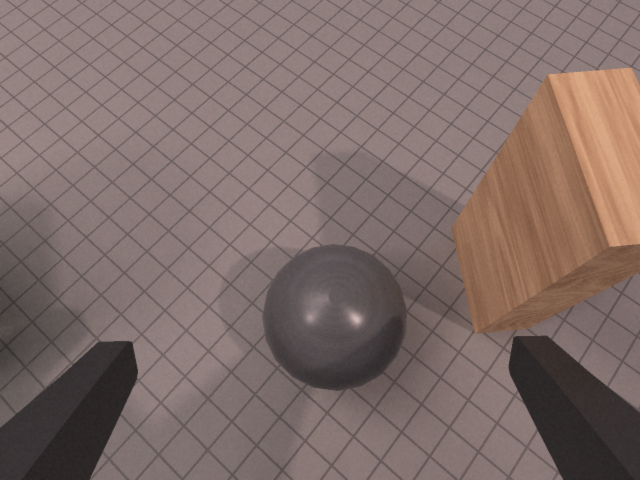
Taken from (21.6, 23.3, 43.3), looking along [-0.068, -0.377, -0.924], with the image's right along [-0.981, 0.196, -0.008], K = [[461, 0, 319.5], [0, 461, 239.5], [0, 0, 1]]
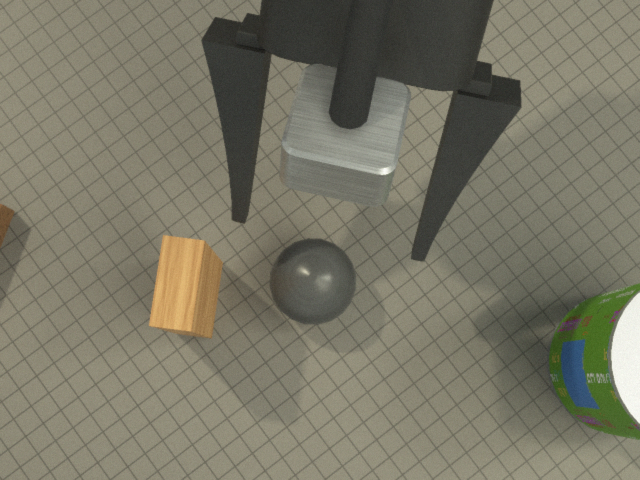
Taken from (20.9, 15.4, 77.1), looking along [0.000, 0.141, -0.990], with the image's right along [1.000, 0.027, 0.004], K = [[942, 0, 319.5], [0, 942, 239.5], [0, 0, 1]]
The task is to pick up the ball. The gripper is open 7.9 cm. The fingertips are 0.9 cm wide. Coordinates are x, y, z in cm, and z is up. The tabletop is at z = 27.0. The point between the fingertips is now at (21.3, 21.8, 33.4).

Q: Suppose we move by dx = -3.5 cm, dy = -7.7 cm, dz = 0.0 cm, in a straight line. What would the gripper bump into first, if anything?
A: The tall block

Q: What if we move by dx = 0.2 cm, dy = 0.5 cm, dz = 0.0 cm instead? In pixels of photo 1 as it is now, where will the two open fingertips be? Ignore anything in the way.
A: (126, 383) and (510, 378)

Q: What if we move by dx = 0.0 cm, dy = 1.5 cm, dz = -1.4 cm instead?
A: (162, 432) and (510, 427)

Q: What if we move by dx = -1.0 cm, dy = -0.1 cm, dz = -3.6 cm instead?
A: (219, 363) and (497, 360)

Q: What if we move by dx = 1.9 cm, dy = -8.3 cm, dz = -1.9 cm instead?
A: (86, 114) and (337, 111)

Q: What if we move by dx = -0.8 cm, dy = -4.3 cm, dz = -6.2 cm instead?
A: (213, 262) and (426, 259)

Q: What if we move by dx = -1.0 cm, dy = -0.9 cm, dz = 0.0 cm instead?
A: (179, 307) and (539, 302)
